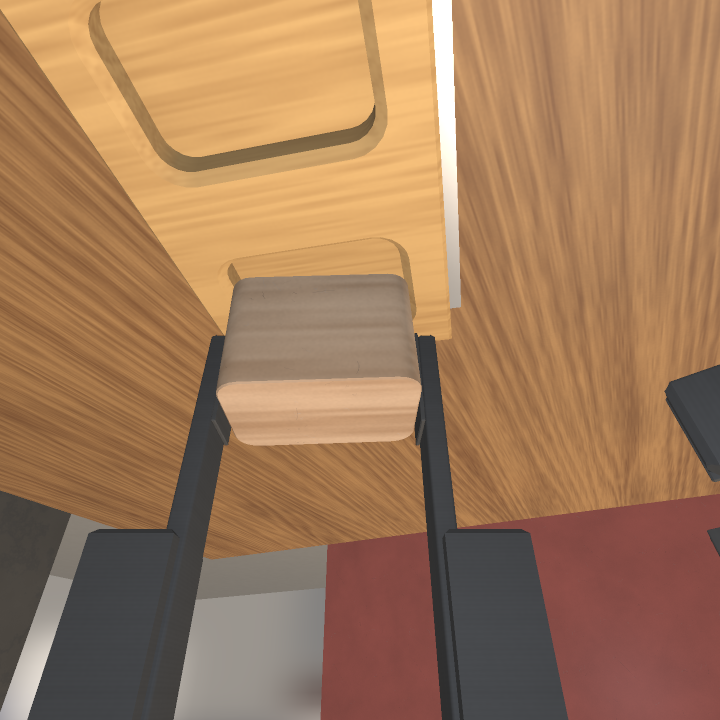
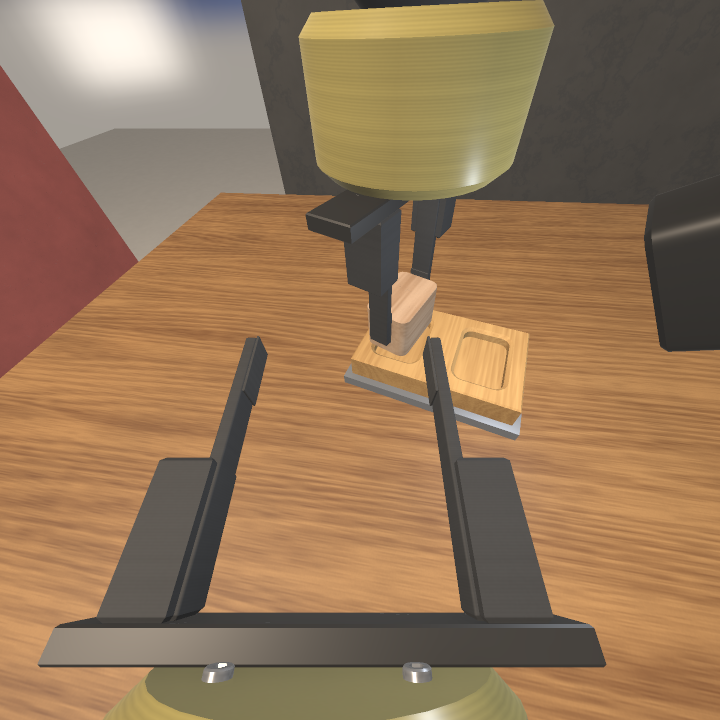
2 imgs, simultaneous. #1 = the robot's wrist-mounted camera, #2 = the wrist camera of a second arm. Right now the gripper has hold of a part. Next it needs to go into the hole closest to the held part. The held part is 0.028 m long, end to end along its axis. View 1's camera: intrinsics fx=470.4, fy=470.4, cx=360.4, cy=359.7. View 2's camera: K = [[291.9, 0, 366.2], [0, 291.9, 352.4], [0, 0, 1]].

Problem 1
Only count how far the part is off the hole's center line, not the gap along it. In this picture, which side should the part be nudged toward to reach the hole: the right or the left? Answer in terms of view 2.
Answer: It should be nudged toward the right.

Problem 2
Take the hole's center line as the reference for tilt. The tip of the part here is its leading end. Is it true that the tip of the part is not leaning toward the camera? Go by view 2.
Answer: Yes

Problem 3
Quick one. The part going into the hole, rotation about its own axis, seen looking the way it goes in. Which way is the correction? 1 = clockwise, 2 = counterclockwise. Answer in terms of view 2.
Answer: 2

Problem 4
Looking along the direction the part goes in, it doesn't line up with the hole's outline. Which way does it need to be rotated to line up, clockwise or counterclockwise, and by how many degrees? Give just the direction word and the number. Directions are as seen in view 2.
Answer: counterclockwise 11
